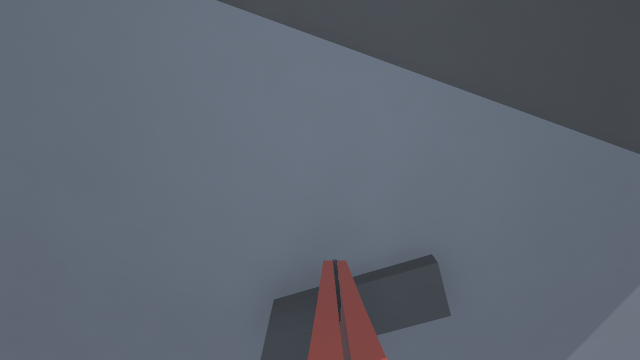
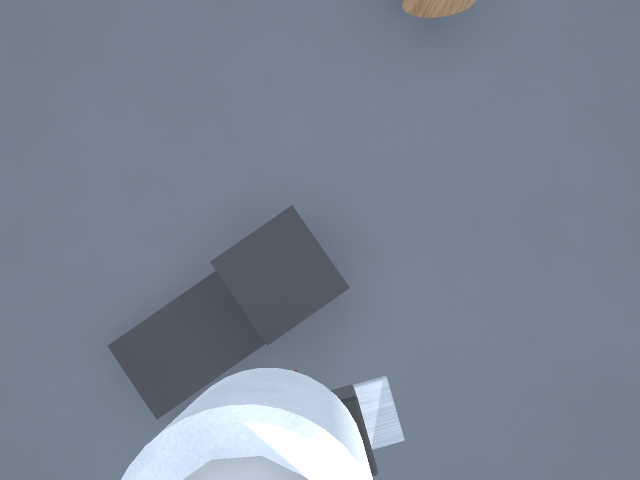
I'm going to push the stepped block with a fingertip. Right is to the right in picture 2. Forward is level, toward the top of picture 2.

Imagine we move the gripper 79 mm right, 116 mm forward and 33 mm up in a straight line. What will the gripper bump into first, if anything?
The stepped block
